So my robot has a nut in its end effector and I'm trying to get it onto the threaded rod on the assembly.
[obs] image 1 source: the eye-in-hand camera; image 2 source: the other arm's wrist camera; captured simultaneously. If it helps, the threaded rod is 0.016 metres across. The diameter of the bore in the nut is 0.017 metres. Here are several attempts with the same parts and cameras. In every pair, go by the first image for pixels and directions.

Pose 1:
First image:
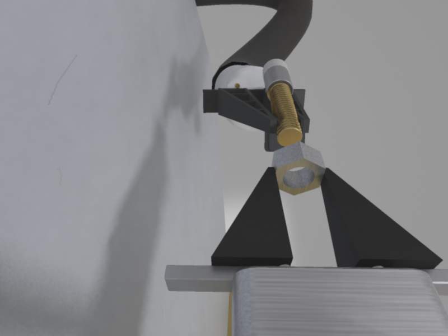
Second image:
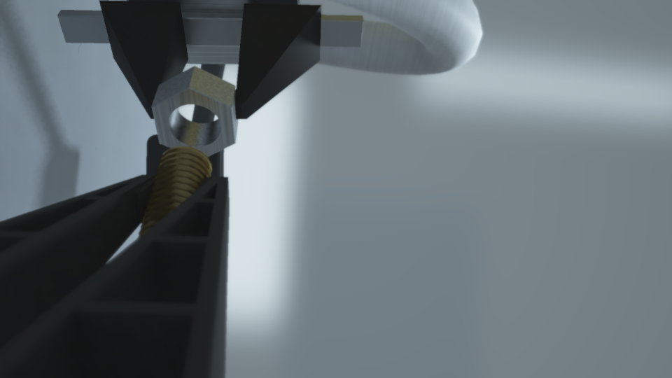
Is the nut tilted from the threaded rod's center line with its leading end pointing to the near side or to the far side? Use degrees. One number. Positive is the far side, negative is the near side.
0
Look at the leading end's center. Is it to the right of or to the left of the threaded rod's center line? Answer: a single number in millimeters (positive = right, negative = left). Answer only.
0.0
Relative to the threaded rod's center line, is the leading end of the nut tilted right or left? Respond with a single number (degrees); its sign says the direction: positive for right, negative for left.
0
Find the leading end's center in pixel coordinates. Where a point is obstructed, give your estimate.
[294, 160]

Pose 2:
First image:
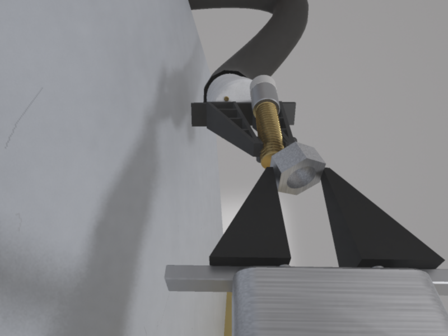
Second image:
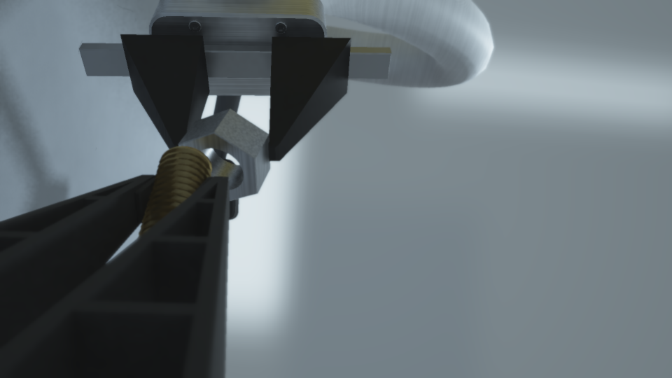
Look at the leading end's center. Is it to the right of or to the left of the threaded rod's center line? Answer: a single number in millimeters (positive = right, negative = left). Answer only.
9.9
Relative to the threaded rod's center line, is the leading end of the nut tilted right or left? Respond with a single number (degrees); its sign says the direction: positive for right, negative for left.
-16
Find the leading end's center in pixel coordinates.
[290, 161]

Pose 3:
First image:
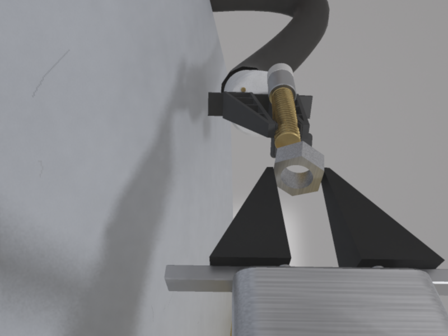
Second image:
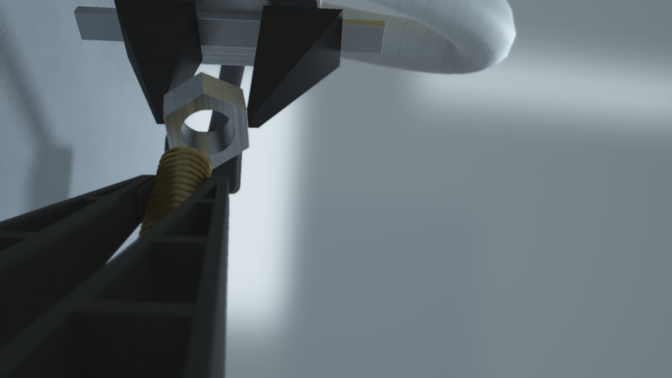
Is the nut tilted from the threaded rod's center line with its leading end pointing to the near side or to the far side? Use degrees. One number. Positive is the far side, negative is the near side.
5
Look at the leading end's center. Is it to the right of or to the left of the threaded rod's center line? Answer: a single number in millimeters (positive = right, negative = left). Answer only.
4.6
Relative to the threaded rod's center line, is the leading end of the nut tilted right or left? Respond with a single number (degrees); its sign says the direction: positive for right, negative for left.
8
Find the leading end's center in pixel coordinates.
[298, 161]
